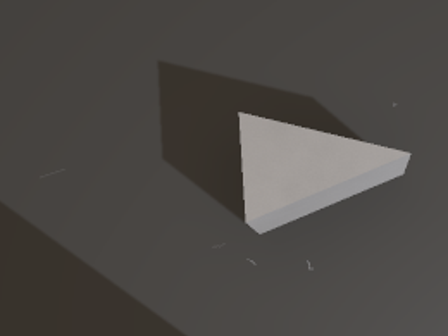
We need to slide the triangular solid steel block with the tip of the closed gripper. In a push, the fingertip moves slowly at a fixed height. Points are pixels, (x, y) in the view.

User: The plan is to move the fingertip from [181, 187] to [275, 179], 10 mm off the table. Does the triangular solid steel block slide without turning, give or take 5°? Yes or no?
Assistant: Yes

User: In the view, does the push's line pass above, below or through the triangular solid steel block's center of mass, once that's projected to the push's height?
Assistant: Through it

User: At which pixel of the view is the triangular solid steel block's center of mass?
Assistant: [302, 172]
